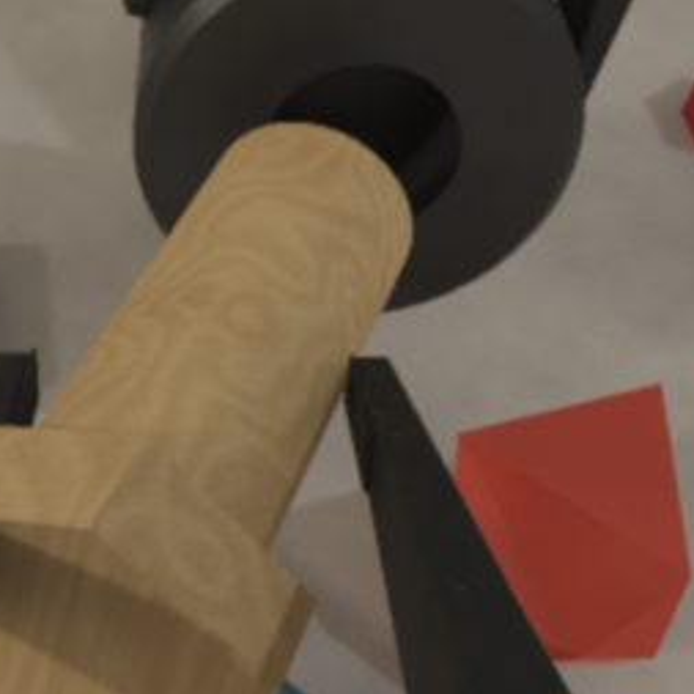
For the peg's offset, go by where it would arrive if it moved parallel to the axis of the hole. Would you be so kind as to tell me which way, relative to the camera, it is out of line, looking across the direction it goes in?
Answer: Toward the camera
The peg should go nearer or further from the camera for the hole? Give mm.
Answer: Further, 1.9 mm.
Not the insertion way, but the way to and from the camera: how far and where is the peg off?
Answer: 1.9 mm too close to the camera
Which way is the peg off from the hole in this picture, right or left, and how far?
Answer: Left, 7.2 mm
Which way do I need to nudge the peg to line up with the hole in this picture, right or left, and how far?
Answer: Right, 7.2 mm
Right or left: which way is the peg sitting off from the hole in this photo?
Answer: left
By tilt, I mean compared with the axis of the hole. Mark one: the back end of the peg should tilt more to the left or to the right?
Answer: right
